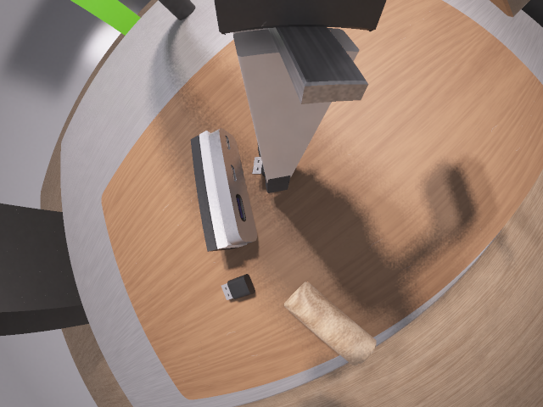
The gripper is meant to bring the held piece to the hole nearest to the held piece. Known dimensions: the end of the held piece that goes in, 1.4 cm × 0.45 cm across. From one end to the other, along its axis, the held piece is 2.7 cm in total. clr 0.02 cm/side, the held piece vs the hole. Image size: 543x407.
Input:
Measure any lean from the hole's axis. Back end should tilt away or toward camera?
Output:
away
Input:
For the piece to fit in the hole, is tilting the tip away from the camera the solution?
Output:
No
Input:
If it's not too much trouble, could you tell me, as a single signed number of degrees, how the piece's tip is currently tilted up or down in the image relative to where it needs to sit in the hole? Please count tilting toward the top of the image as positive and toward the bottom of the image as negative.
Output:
+17.0°
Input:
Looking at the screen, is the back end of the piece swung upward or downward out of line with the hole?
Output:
downward
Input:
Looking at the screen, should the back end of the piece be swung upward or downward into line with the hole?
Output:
upward
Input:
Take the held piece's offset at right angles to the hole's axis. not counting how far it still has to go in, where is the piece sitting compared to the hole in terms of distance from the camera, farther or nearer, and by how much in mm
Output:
farther, 2.8 mm
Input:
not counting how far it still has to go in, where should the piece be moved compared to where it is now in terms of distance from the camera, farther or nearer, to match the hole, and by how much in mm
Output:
nearer, 2.8 mm
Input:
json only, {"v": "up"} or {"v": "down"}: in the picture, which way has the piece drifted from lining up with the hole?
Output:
{"v": "down"}
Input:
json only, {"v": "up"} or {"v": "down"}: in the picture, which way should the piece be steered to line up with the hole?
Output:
{"v": "up"}
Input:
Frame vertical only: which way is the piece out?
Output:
Toward the bottom
